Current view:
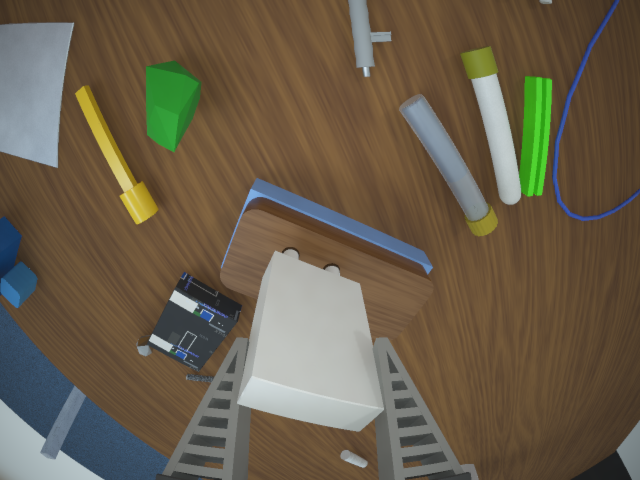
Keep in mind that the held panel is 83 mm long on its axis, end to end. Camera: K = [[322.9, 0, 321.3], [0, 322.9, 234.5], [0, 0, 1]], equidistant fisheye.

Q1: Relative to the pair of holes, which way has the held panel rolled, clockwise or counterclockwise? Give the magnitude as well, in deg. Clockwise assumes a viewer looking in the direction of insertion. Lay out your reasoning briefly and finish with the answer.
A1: Across its leading end, its midline runs from (283, 252) to (338, 274)
Matched to the pair of holes, that would run from (283, 252) to (338, 274)
So it's rolled about 0°
Answer: 0°
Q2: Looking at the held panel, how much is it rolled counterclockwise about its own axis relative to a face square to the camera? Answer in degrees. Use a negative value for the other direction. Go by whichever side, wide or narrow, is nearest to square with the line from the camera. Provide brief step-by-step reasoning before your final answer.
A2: Across its leading end, its midline runs from (283, 252) to (338, 274)
Square to the camera, that would run from (281, 263) to (341, 264)
So it's rolled about 25° clockwise
Answer: -25
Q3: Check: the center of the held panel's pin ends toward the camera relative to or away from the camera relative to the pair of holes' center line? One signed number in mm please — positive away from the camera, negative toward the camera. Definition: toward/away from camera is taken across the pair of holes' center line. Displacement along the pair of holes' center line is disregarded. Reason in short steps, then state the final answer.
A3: Leading end at (311, 264), pair of holes at (311, 262)
Gap along the axis ≈ 0.9 mm
Pushed straight in, it lands at (311, 263)
Its miss has a component of 0.2 px away from the camera
Scale that way ≈ 1.69 px/mm
Offset = 0.2 / 1.69 = 0.1 mm
Answer: 0.1
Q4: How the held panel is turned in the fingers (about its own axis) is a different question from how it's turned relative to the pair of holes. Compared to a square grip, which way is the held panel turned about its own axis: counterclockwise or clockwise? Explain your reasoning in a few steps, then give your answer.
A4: Across its leading end, its midline runs from (283, 252) to (338, 274)
Square in the fingers, that would run from (281, 263) to (341, 263)
So it's rolled about 25° clockwise
Answer: Clockwise
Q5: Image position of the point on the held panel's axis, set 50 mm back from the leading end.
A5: (311, 334)
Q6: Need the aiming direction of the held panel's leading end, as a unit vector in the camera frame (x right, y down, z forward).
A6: [-0.03, -0.45, 0.89]
